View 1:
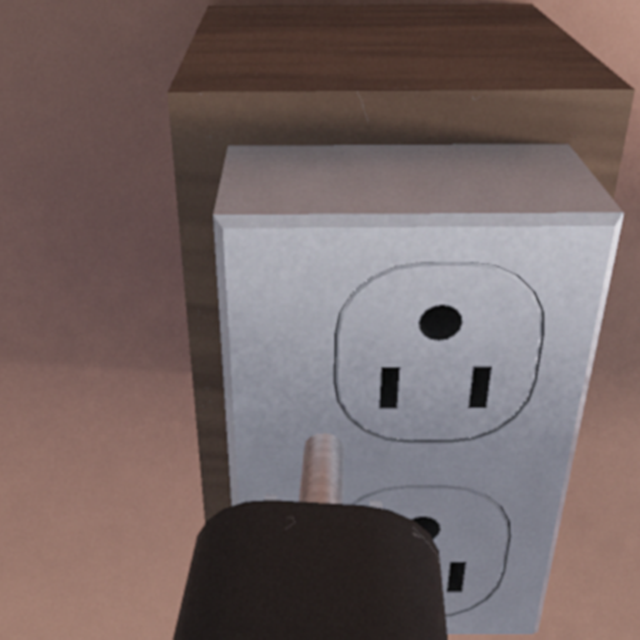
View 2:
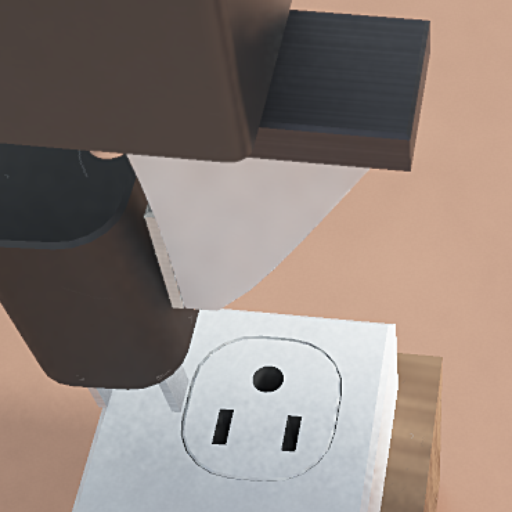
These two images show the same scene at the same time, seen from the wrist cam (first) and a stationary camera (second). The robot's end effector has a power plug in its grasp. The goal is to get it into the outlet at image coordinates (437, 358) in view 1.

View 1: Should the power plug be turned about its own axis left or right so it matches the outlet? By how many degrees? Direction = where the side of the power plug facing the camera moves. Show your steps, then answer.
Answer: Across its leading end, its midline runs from (265, 479) to (382, 486)
Matched to the outlet, that would run from (265, 480) to (382, 486)
So it's rolled about 0°
Final answer: 0°
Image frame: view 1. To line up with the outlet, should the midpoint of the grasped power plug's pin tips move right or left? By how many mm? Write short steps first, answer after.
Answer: Leading end at (323, 483), outlet at (437, 358)
Gap along the axis ≈ 17.7 mm
Pushed straight in, it lands at (320, 387)
Its miss has a component of 120.0 px left
Scale that way ≈ 7.22 px/mm
Offset = 120.0 / 7.22 = 16.6 mm
Final answer: Right, 16.6 mm
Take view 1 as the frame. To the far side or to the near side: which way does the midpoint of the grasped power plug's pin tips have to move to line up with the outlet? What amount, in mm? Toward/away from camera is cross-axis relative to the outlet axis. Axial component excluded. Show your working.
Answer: View 1: leading end at (323, 483), outlet at (437, 358)
View 2: leading end at (151, 369), outlet at (262, 406)
Let g be the gap along the axis, d the offset away from view 1's camera, and s the offset to the right in view 1
s ≈ -16.6 mm
In view 1 it looks 11.5 mm out along the axis: 0.62 g + 0.78 d + 0.09 s = 11.5
In view 2 it looks 10.2 mm out along the axis: 0.52 g - 0.83 d - 0.19 s = 10.2
Solving: g = 17.7 mm, d = 2.6 mm
Final answer: Near side, 2.6 mm
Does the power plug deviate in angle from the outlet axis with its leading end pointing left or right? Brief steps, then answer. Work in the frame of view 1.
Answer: Leading end at (323, 483)
10 mm back along its center line: (319, 551)
If it were straight, that would be at (326, 552)
The difference has a component of 6.6 px left
At about 9.12 px/mm, that's 6.6 / 9.12 = 0.7 mm
Its back end leans asin(0.7 / 10) = 4° that way, so its leading end points right
Final answer: Right
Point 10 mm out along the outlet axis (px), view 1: (449, 407)
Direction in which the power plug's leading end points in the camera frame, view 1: [0.07, -0.45, 0.89]
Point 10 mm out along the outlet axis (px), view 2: (255, 377)
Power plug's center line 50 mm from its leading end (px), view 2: (53, 166)
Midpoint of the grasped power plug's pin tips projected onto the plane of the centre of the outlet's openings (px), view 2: (170, 421)
